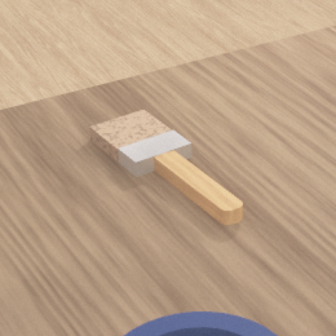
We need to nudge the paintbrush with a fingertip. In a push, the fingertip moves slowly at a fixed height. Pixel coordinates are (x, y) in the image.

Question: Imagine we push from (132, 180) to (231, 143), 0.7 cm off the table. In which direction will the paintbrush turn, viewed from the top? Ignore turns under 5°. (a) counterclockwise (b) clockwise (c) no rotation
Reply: a
